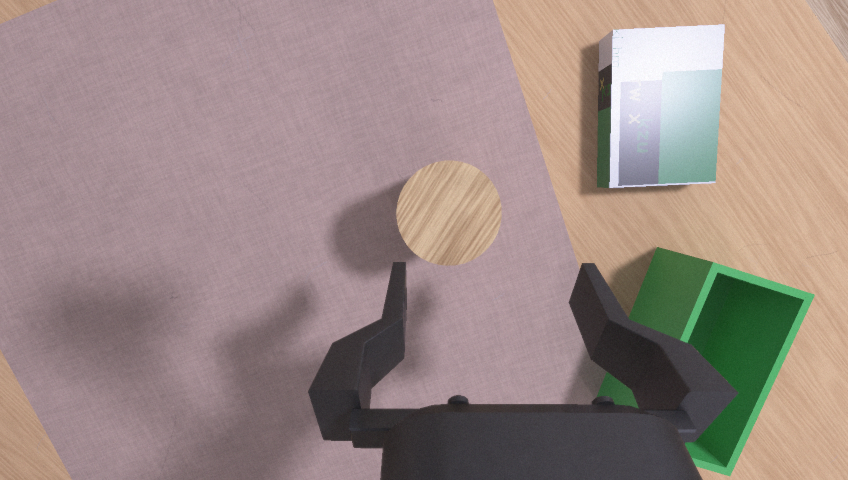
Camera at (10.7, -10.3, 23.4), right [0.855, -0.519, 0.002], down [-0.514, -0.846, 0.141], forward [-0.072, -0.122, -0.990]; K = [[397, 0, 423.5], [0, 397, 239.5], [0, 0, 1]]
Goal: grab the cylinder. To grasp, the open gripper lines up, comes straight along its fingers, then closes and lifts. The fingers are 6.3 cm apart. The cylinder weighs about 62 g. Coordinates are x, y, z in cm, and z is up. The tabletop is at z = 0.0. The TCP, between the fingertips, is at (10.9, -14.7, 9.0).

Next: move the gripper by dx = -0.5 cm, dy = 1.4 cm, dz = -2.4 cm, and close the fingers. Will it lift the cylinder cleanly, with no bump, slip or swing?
No.
